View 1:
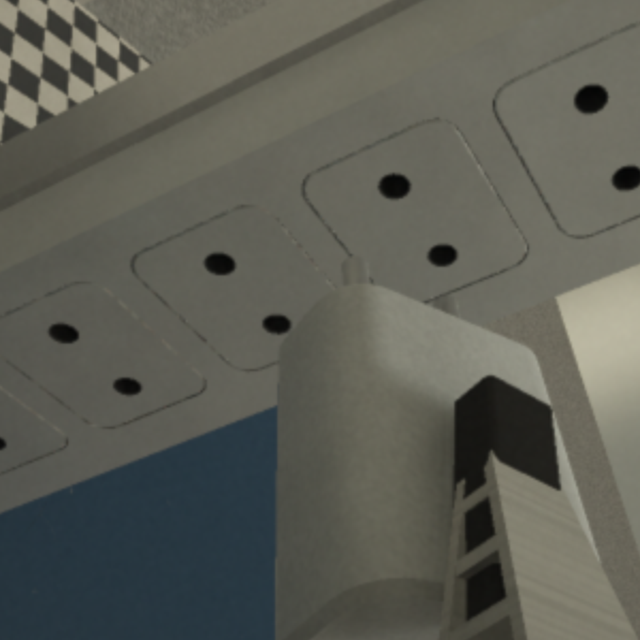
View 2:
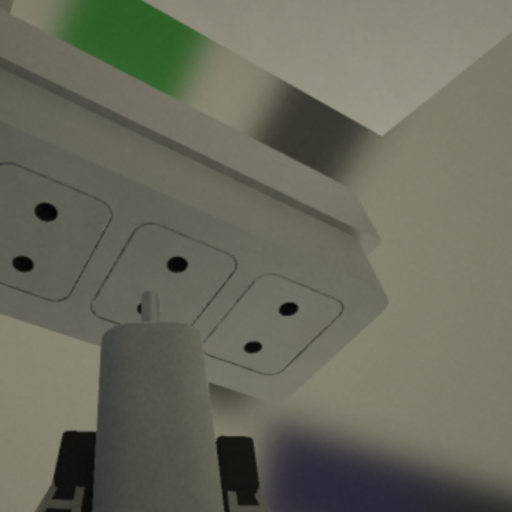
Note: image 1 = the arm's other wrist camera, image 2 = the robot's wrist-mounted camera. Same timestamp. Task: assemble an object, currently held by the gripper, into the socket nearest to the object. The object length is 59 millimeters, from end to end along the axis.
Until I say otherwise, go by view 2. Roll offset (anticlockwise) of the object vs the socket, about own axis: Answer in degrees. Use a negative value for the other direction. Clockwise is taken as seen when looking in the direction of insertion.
26
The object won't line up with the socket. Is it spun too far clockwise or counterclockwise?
It's spun 26° too far counterclockwise.
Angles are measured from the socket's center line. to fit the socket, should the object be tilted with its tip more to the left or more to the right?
right
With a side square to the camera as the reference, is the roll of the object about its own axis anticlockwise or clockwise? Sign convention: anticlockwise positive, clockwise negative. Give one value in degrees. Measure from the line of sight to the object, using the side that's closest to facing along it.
-2
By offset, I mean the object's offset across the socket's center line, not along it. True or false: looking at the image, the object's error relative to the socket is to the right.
False
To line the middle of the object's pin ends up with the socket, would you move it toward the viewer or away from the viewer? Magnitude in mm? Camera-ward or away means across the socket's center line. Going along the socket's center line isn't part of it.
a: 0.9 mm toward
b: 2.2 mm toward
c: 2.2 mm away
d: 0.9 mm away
c
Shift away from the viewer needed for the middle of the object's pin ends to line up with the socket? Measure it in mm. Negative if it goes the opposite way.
2.2
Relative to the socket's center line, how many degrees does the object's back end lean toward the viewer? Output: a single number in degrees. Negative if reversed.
-5
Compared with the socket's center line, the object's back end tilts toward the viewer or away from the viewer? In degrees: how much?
away, 5°
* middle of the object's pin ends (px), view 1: x=400, y=283
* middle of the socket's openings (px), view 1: x=419, y=222
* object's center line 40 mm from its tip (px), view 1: x=434, y=500
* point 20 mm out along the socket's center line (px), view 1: x=423, y=300
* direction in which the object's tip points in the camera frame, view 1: [-0.16, -0.60, 0.78]
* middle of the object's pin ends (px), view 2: x=149, y=319
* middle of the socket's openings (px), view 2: x=161, y=287
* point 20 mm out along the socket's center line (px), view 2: x=161, y=340
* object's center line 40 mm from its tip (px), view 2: x=154, y=473
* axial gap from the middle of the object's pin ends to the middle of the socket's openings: 14.6 mm
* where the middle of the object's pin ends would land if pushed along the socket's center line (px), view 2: x=150, y=281
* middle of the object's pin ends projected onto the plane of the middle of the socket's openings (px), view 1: x=400, y=228
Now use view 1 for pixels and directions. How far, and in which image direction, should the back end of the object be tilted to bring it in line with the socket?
6° to the left
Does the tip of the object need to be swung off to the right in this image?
Yes.
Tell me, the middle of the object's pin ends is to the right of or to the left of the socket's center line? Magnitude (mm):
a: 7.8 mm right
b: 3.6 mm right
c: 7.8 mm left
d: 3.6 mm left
d
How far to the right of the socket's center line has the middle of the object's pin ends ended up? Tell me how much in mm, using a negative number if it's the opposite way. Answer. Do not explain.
-3.6
